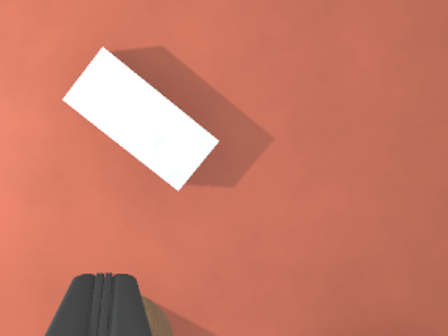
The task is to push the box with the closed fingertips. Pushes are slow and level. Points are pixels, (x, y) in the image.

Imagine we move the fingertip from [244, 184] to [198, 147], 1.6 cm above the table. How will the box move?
It slides along with almost no turn.
